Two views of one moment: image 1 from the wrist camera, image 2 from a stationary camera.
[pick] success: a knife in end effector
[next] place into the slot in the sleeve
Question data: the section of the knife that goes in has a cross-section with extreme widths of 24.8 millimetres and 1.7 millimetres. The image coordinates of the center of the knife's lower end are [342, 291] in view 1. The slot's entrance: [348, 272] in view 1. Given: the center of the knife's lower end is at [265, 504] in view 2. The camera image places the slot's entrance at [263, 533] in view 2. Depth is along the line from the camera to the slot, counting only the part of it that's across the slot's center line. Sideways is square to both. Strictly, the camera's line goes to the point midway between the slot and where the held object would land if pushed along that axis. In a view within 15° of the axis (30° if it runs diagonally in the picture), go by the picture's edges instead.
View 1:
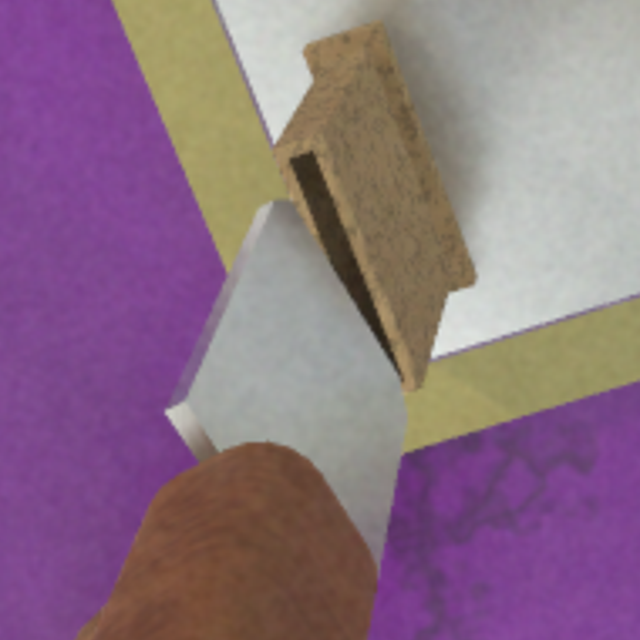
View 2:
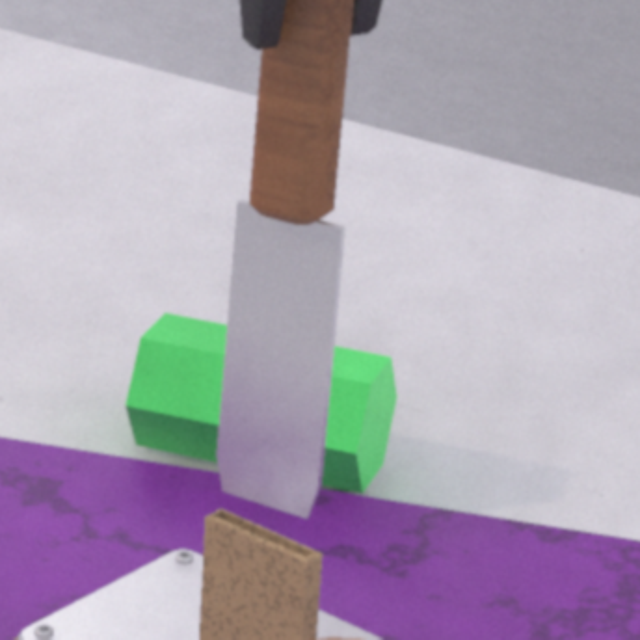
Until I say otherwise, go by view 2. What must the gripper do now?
Turn the knife 9.8° clockwise, as seen from its back end. Then push it straight in.

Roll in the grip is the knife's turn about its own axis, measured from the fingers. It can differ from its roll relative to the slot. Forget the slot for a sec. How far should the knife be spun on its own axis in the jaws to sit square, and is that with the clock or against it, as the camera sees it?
27.8 degrees with the clock
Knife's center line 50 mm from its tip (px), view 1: [288, 466]
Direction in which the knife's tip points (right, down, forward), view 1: [-0.04, -0.44, 0.90]
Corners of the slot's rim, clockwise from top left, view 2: [213, 515], [221, 511], [314, 552], [306, 557]
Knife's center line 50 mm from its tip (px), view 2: [284, 287]
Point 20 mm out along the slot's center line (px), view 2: [268, 450]
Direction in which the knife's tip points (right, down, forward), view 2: [-0.07, 0.95, 0.31]
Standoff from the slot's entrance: 7.0 mm
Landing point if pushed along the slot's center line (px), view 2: [263, 533]
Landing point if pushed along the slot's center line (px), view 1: [350, 271]

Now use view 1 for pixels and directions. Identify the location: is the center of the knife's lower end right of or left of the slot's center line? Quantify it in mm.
Right, 0.2 mm

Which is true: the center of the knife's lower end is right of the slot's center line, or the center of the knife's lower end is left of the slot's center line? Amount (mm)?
Right, 0.2 mm

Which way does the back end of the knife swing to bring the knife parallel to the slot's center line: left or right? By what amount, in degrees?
Left, 1.6°

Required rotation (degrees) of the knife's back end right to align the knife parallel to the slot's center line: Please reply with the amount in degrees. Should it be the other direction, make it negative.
-1.6
